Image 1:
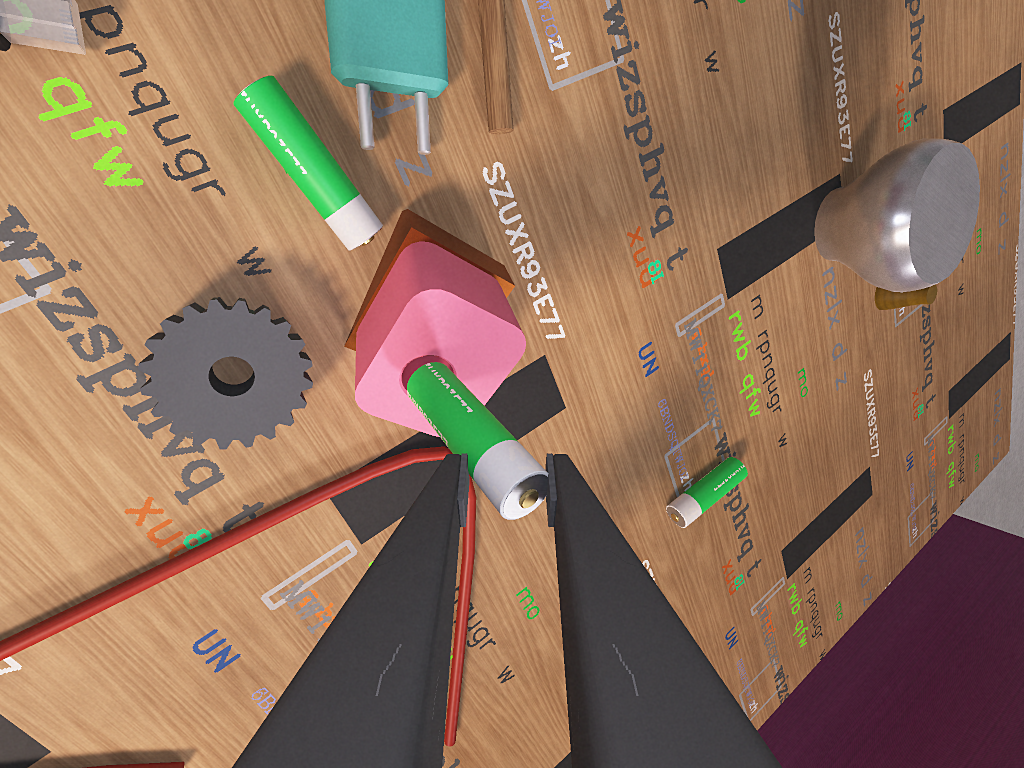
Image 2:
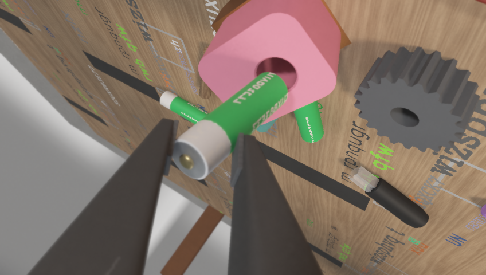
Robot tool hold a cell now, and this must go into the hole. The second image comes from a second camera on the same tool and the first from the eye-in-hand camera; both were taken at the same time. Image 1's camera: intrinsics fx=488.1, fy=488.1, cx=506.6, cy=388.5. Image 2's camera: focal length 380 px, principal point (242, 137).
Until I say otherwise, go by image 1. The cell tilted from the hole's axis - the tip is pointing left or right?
Left
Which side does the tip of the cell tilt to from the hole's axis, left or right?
Left
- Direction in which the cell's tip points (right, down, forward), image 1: [-0.55, -0.52, 0.65]
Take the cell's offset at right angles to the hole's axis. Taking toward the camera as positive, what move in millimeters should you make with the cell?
-2.5 mm
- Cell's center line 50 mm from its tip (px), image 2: (187, 160)
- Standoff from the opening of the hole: 5.4 mm
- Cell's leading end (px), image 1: (428, 382)
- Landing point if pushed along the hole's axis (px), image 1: (427, 372)
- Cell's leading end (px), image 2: (271, 89)
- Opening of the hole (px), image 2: (276, 76)
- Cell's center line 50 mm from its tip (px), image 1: (527, 496)
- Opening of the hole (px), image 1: (428, 378)
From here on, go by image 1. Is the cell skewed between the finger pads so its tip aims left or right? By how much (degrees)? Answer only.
Left, 33°
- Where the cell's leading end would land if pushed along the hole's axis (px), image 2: (274, 81)
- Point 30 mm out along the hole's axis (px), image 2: (260, 126)
